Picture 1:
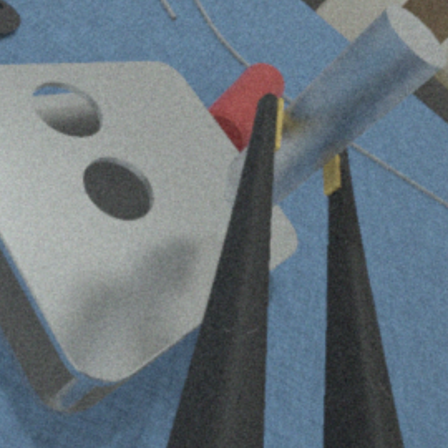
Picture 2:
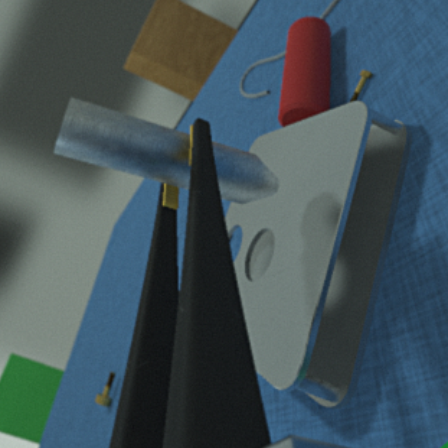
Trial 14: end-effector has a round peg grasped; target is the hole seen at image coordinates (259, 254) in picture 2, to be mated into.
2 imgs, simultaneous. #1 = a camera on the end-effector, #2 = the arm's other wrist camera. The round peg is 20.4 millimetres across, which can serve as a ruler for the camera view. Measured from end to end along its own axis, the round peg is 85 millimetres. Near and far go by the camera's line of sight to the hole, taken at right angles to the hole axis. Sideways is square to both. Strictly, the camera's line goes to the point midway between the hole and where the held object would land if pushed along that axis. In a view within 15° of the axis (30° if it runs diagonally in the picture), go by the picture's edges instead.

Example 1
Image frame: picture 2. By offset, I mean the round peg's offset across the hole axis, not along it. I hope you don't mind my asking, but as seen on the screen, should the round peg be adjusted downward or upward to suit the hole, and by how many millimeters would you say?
Downward, 28.4 mm
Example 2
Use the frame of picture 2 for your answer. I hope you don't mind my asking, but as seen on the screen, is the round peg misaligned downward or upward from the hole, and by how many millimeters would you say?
Upward, 28.4 mm
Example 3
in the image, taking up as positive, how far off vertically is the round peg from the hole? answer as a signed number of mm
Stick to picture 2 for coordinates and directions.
+28.4 mm
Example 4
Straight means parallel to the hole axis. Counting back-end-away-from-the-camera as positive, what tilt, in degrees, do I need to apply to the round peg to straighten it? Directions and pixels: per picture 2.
4 degrees
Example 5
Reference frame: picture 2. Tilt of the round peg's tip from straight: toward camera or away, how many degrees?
Away, 4°
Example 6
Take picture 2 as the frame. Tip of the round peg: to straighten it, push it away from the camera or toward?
Toward
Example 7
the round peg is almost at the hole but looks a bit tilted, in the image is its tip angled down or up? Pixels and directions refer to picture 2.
its tip is angled up.
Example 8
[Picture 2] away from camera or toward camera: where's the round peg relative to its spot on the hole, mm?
toward camera, 19.5 mm
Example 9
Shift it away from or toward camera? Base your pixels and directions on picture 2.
Away
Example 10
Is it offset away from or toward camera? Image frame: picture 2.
Toward
